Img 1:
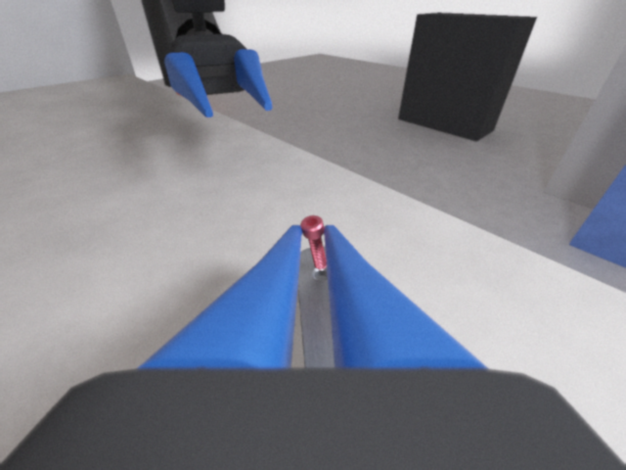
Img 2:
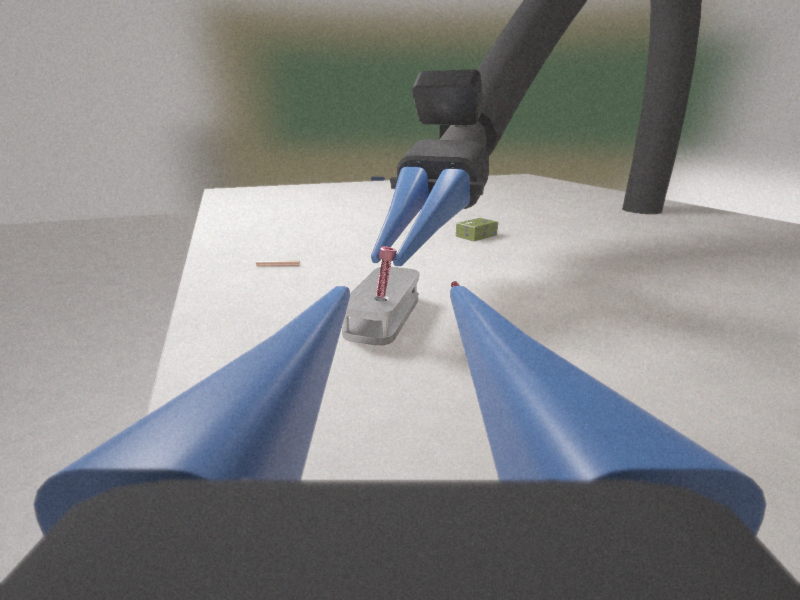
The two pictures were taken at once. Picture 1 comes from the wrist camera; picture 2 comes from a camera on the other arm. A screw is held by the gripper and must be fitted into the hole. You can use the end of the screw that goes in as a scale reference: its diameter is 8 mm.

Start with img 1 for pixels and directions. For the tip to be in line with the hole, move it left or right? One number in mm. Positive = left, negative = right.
-1
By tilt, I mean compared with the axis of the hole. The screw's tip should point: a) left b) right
a
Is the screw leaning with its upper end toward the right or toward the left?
Its upper end is leaning toward the left.
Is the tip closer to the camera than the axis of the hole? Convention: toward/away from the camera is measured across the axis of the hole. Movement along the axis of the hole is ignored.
no
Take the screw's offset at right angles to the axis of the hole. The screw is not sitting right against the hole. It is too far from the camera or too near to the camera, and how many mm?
Too far from the camera, by 3 mm.
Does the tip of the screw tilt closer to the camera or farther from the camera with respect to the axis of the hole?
farther
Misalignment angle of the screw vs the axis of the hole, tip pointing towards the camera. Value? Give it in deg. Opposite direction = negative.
-7
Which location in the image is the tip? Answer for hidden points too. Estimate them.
[320, 265]
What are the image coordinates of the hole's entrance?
[321, 273]
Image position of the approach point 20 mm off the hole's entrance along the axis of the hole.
[322, 249]
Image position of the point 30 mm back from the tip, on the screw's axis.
[313, 231]
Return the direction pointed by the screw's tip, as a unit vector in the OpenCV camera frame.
[0.15, 0.69, 0.71]
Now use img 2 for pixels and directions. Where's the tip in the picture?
[380, 295]
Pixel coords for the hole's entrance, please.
[381, 298]
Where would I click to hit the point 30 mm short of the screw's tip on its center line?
[387, 258]
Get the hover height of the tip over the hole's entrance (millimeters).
4 mm
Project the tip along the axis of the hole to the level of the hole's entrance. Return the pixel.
[380, 300]
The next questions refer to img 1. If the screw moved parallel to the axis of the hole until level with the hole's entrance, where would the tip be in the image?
[320, 269]
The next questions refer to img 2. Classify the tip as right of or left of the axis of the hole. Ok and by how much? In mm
left, 1 mm
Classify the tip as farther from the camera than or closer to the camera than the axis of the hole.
closer
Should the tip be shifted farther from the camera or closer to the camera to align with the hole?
farther
